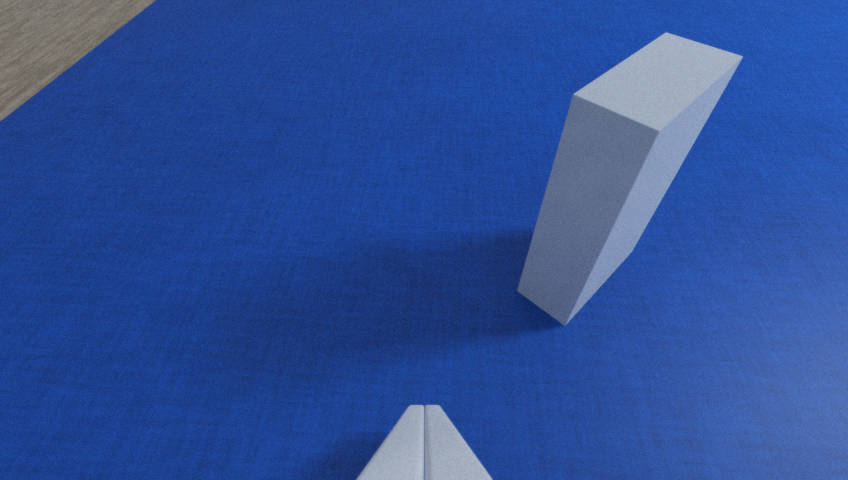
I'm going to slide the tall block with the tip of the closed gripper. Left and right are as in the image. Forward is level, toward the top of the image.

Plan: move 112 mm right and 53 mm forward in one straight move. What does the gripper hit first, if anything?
Nothing
